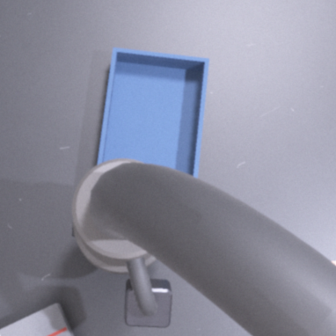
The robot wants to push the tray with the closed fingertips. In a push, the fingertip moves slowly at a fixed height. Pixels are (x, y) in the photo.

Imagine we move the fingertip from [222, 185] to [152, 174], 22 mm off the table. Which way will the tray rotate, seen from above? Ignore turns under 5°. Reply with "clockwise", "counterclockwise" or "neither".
clockwise
